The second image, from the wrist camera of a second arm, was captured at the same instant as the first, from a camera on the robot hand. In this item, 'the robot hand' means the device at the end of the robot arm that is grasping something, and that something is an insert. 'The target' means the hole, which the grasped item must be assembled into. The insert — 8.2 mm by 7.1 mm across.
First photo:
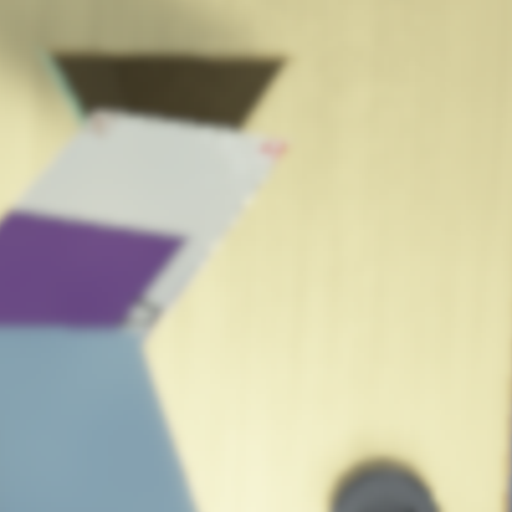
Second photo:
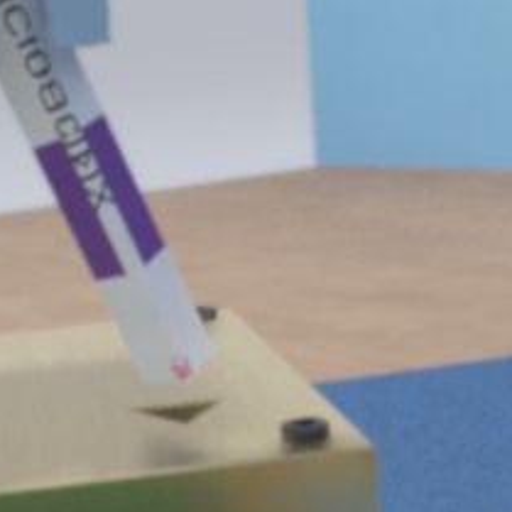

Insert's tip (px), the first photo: (190, 181)
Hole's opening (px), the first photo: (166, 125)
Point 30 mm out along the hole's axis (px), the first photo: (242, 412)
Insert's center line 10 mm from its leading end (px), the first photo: (124, 263)
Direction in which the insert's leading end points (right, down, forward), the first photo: [0.35, -0.18, 0.92]
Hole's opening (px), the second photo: (178, 410)
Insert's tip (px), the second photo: (182, 371)
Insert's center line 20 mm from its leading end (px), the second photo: (99, 196)
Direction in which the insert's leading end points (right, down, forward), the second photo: [0.43, 0.85, 0.30]
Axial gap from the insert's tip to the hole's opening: 4.3 mm
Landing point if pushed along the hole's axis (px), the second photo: (186, 411)
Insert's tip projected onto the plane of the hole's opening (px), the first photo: (181, 146)

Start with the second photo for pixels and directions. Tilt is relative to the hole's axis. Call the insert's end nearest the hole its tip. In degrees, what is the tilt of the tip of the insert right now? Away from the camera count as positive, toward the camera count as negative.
+3°

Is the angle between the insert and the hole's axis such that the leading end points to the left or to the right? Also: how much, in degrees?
20° right

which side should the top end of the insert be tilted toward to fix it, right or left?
right

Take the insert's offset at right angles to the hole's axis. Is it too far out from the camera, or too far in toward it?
Too far in toward the camera, 0.8 mm.

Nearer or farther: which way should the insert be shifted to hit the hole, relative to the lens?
Farther

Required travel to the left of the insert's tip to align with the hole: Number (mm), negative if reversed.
+0.8

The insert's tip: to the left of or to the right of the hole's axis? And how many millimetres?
0.8 mm right

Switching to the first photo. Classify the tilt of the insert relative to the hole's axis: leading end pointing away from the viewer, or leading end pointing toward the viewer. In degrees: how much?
6° away

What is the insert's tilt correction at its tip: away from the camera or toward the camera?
The tip needs 6° toward the camera.
